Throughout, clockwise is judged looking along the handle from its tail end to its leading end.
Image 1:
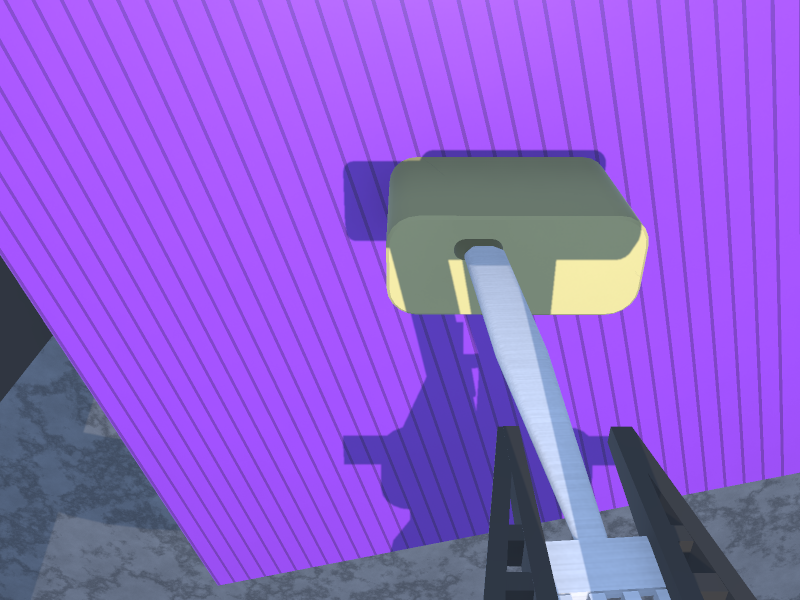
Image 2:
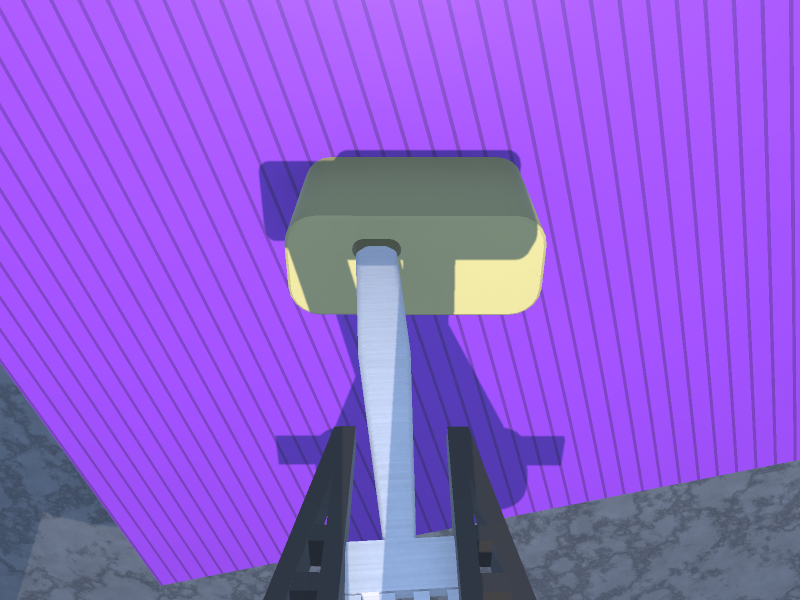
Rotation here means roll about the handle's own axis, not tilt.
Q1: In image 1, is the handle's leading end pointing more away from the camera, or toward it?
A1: away
